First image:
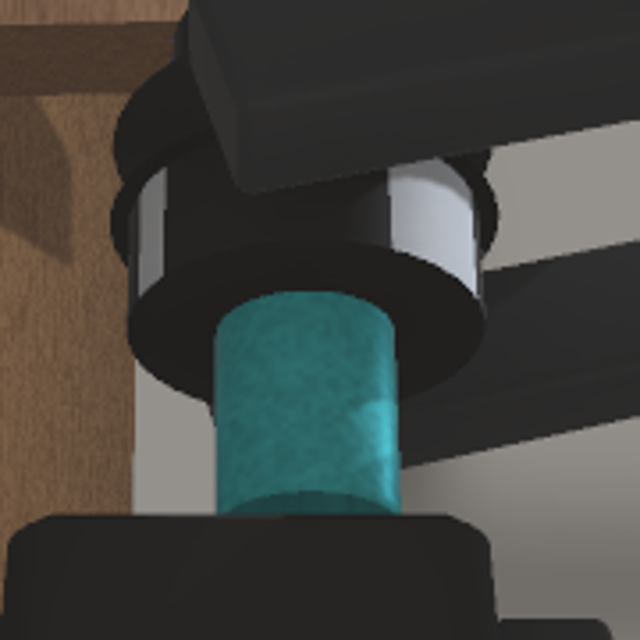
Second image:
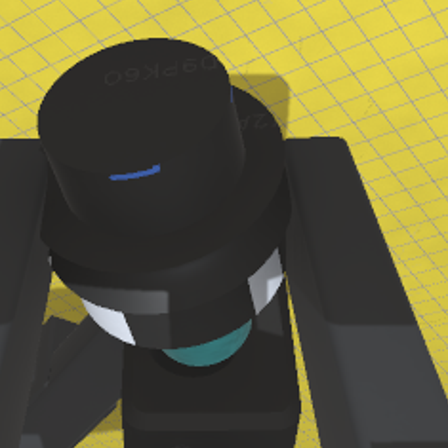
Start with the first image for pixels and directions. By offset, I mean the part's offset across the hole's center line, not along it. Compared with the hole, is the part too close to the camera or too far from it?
Too far

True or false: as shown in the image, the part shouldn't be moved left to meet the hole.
False

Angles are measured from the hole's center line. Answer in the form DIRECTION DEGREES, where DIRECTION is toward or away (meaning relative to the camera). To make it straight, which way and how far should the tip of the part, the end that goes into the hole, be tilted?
toward 12

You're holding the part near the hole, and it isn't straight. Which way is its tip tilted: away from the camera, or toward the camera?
away
